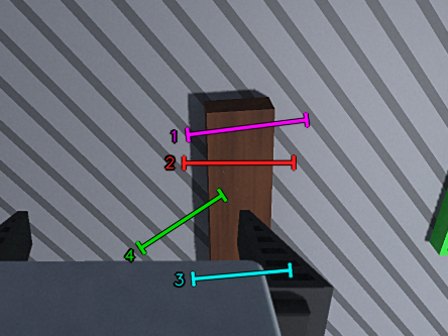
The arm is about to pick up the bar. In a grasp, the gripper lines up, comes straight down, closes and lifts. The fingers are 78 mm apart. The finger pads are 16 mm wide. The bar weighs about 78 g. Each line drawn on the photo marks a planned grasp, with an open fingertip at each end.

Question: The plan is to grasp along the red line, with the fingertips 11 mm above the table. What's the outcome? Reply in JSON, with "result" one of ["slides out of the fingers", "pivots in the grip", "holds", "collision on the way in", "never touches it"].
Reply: {"result": "holds"}
